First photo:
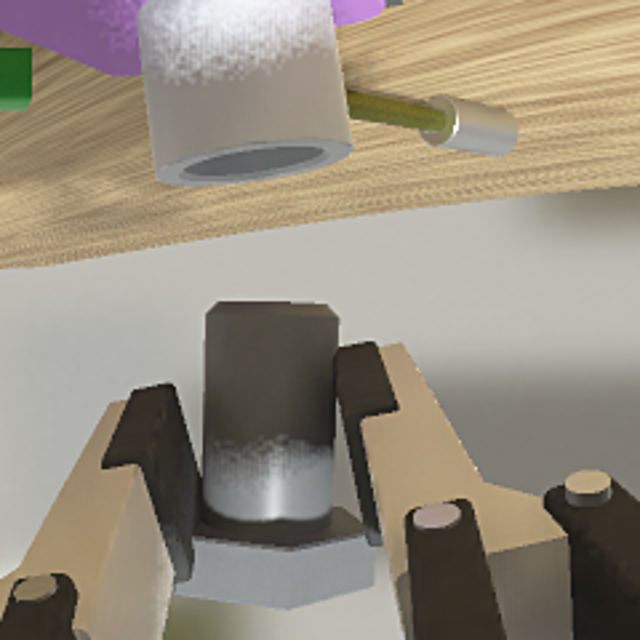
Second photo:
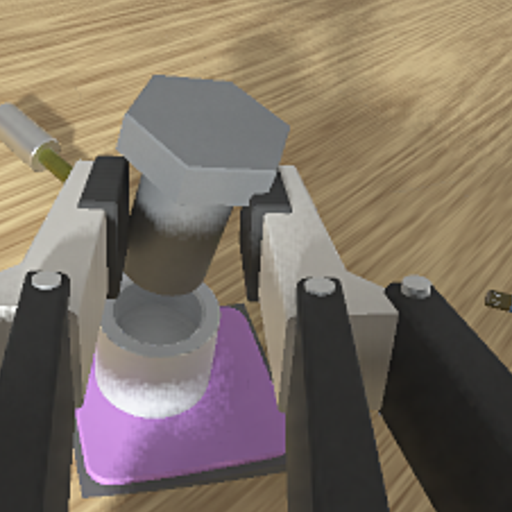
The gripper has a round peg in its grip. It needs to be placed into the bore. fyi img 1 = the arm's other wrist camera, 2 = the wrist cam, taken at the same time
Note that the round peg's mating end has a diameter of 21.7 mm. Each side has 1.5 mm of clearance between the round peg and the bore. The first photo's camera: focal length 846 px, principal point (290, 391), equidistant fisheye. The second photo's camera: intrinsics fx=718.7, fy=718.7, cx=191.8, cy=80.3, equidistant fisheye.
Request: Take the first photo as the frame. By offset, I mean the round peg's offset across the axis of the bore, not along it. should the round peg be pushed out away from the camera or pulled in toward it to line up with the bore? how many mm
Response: pushed out away from the camera, 8.4 mm
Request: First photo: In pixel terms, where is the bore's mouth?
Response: (254, 165)
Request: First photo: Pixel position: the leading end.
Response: (272, 303)
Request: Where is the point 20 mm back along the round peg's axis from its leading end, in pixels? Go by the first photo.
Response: (269, 426)
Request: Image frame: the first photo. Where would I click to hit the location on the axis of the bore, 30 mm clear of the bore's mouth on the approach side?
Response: (279, 336)
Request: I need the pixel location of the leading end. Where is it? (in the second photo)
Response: (161, 267)
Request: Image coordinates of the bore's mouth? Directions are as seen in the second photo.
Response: (157, 308)
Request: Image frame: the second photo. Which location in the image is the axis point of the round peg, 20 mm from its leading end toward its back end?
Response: (181, 208)
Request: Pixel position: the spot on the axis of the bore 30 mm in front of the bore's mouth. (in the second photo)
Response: (164, 228)
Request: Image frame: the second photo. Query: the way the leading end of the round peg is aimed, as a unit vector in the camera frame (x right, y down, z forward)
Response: [-0.26, 0.83, 0.50]
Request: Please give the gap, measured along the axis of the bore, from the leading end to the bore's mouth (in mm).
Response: 24.4 mm
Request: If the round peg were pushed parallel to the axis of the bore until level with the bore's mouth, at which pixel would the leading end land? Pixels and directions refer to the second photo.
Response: (155, 331)
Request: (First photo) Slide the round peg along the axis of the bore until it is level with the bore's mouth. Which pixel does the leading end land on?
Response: (252, 156)
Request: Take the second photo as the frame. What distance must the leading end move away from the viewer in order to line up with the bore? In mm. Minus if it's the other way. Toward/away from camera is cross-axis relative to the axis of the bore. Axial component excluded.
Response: 8.4
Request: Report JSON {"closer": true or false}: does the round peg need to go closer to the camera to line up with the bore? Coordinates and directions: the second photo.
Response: {"closer": false}
